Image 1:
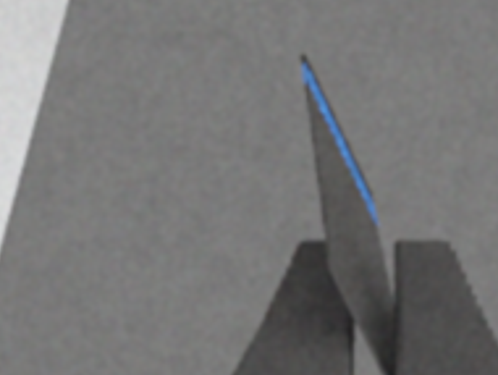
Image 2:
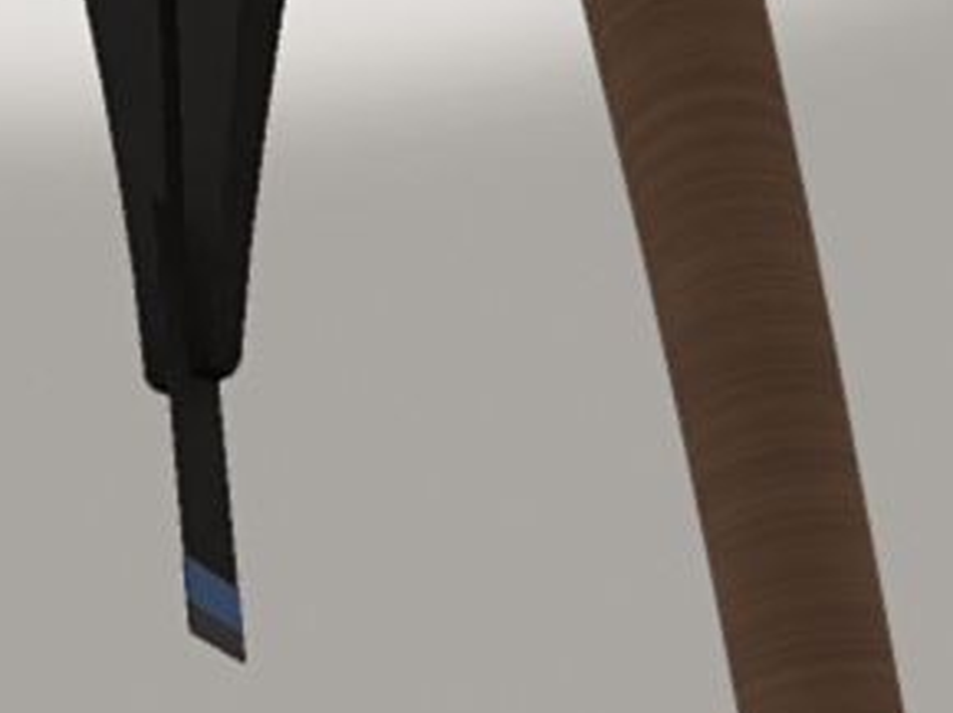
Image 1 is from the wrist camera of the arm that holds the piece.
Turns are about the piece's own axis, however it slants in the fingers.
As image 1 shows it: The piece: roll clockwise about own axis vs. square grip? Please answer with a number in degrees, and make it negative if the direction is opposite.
-24
